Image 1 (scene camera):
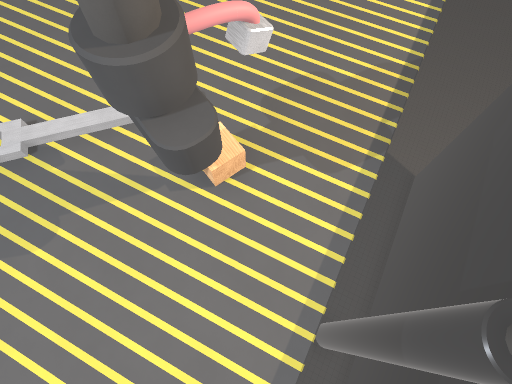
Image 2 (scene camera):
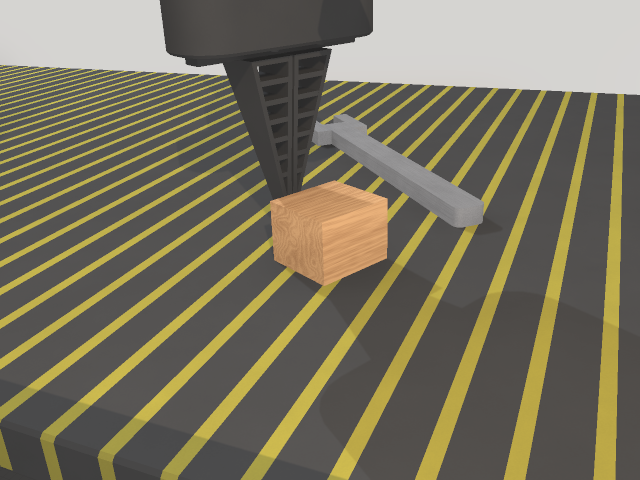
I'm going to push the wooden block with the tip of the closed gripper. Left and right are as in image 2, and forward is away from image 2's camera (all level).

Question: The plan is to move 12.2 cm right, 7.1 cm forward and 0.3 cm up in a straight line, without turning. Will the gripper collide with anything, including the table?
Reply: No.
